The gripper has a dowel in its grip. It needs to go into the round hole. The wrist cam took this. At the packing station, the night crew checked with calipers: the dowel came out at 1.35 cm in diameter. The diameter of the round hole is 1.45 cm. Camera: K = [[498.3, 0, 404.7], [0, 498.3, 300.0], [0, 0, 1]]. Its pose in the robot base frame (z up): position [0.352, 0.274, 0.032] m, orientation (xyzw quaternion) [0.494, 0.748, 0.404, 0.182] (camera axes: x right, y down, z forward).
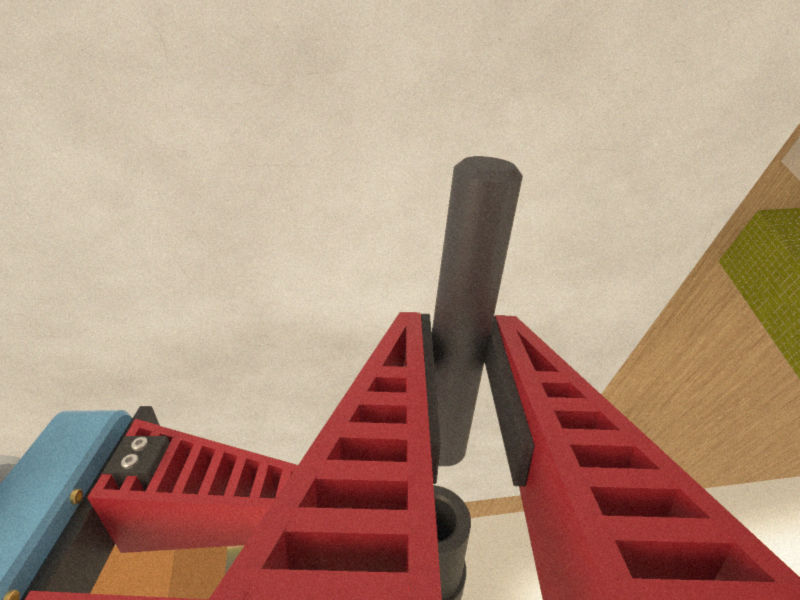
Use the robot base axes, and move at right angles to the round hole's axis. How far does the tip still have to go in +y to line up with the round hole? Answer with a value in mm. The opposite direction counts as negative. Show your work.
Move right ≈ -0.1 mm, along [-0.44, 0.85, 0.28]
Move away from the camera ≈ -2.1 mm, along [0.17, 0.38, -0.91]
y: -0.1 × 0.85 + -2.1 × 0.38 = -0.9 mm
=> -0.9
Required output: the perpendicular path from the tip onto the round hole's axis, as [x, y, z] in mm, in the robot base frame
[-0.3, -0.9, 1.9]
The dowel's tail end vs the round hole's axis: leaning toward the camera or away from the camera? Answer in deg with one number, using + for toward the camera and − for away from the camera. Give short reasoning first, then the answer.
If it were straight, the dowel would be seen about 40° from end-on
It's seen about 43° from end-on
Its tail end leans 43 - 40 = 3° away from the camera, so its tip points toward the camera
=> -3
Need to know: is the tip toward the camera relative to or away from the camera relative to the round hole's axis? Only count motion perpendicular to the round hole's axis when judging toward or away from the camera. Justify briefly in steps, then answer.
Tip at (440, 451), round hole at (432, 517)
Gap along the axis ≈ 27.3 mm
Pushed straight in, it lands at (433, 511)
Its miss has a component of 6.2 px away from the camera
Scale that way ≈ 2.98 px/mm
Offset = 6.2 / 2.98 = 2.1 mm
=> Away
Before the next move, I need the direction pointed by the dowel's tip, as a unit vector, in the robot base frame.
[0.89, 0.30, 0.35]
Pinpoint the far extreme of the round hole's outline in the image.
(435, 496)
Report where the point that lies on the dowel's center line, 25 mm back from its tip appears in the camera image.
(452, 380)
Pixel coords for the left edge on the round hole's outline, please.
(408, 513)
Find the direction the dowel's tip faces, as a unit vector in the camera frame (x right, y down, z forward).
[-0.08, 0.86, 0.51]
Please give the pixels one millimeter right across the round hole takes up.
3.3
